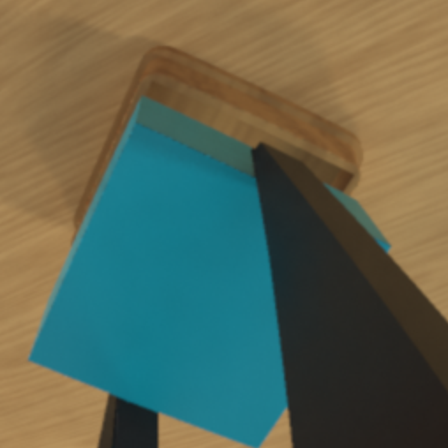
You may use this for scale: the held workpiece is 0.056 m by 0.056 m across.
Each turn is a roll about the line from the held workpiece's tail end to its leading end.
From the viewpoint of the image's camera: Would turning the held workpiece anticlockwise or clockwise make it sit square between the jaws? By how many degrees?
3 degrees clockwise

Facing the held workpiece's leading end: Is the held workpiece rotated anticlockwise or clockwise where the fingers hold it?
Clockwise

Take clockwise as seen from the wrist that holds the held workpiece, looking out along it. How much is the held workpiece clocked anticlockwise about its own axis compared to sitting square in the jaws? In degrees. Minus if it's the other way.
+3

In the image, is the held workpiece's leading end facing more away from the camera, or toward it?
Away

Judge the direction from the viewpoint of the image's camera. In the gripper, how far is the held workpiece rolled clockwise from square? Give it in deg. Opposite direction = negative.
-3
